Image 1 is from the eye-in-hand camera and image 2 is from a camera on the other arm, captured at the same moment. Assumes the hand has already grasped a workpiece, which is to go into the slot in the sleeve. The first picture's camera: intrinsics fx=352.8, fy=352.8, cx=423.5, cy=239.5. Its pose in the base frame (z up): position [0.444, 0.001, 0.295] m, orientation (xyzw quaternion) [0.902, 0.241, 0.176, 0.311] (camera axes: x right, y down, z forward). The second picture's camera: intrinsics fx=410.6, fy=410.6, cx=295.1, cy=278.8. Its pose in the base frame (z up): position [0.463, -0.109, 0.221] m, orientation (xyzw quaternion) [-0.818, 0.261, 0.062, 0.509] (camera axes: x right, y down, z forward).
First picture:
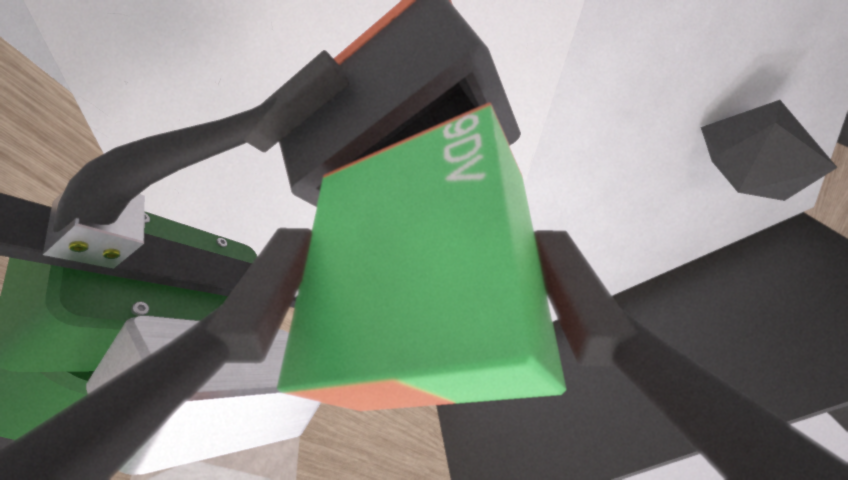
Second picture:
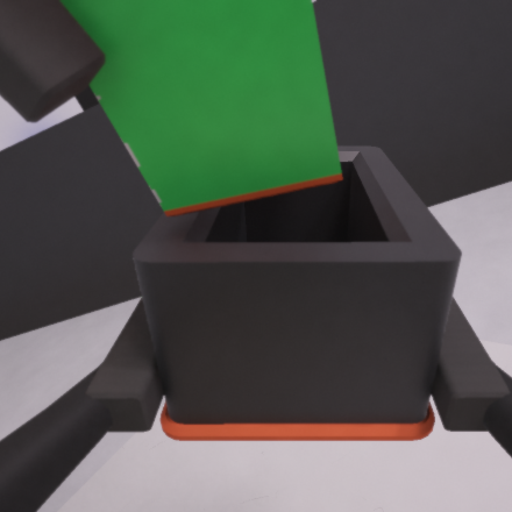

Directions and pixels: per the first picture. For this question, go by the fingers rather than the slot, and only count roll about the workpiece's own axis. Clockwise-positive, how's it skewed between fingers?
-29°
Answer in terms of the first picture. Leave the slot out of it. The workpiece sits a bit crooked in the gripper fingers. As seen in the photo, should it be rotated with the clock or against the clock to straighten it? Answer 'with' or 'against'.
with
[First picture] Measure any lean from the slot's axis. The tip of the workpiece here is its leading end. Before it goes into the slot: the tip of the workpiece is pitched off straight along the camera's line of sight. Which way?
Away from the lens
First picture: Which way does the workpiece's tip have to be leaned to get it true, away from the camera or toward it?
Toward
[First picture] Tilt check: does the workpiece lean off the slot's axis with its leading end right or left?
right
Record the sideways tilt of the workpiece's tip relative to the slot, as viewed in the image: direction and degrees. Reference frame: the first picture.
Right, 20°
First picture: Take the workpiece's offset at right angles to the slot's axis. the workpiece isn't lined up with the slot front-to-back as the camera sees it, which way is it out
forward, toward the camera
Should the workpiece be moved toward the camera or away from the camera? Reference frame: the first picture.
away from the camera
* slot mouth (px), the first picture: (415, 161)
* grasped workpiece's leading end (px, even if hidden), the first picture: (423, 173)
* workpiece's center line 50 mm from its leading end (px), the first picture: (421, 358)
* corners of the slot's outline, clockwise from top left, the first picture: (325, 187), (468, 81), (496, 138), (376, 219)
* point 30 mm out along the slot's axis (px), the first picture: (454, 240)
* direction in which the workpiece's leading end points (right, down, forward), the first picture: [0.01, -0.83, 0.55]
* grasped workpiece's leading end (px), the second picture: (259, 122)
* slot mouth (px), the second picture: (296, 183)
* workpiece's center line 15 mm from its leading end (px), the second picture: (231, 33)
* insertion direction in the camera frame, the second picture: [0.00, 0.87, 0.50]
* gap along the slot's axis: 10.7 mm
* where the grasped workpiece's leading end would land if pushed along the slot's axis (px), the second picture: (262, 180)
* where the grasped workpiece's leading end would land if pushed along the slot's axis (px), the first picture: (409, 146)
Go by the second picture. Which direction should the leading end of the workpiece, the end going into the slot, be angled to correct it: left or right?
left
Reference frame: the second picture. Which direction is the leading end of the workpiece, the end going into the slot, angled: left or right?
right
